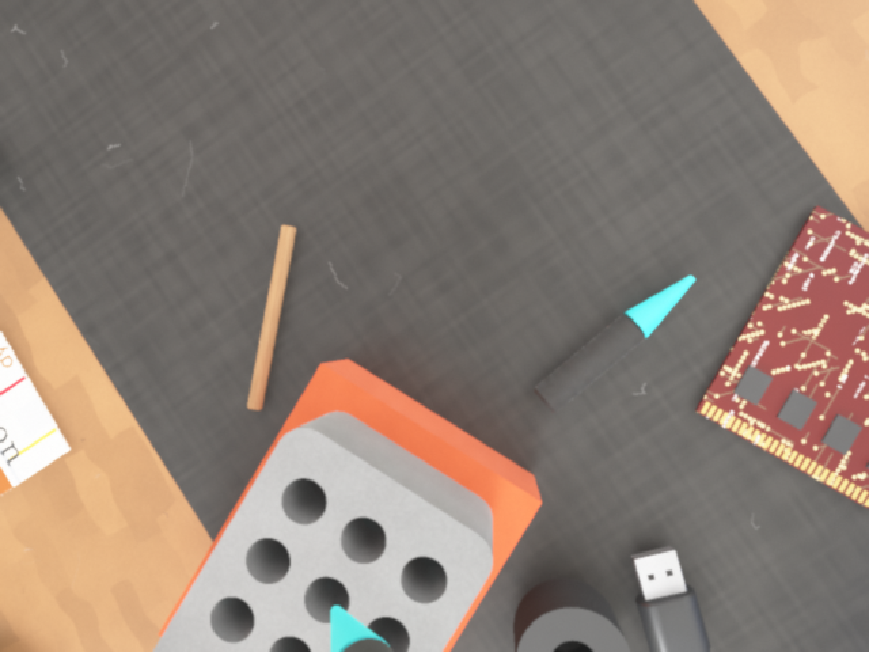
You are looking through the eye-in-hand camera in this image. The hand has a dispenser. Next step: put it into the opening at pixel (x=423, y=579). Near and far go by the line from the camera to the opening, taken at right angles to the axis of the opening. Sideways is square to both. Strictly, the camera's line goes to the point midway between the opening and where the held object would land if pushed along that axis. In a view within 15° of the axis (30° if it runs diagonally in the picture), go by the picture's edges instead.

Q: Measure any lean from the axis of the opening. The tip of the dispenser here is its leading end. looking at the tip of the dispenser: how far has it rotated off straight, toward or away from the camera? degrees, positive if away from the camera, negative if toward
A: +11.0°

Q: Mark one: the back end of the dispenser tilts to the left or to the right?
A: right

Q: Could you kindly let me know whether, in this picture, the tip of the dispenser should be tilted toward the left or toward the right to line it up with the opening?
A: The tip should be tilted toward the right.

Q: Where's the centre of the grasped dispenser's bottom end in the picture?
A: (335, 611)

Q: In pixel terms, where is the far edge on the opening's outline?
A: (414, 601)

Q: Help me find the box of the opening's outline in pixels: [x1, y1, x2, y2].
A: [400, 556, 447, 603]

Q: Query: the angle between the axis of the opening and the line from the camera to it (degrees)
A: 22.0°

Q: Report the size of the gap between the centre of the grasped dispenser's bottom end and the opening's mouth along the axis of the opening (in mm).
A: 22.3 mm

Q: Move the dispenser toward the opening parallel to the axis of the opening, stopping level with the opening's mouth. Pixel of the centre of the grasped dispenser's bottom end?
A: (361, 565)
